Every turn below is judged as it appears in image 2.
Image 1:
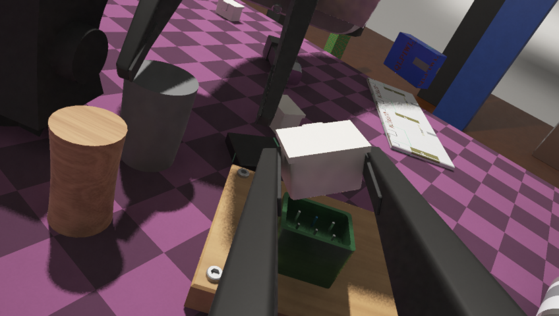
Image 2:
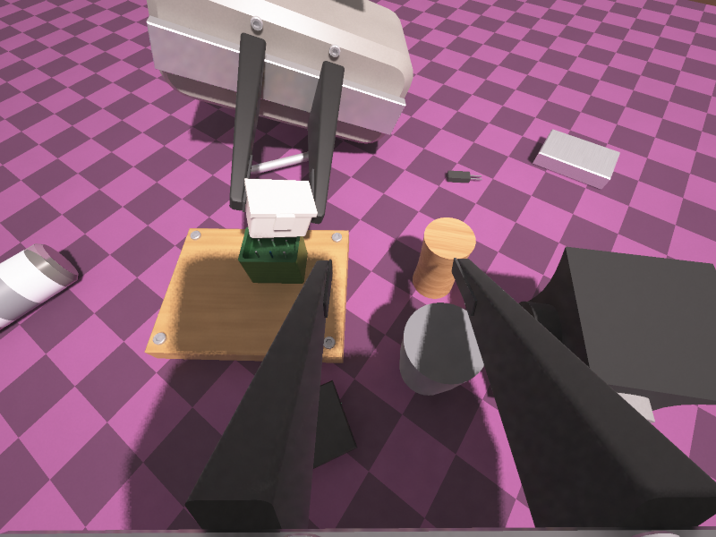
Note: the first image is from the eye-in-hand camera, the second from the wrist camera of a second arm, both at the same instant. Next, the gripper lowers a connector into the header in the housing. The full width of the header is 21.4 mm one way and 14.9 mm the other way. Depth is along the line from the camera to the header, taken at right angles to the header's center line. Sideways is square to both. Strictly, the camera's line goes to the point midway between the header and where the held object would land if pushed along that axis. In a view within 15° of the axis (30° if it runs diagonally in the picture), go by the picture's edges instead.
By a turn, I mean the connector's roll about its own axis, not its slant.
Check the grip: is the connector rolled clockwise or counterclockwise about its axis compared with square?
counterclockwise
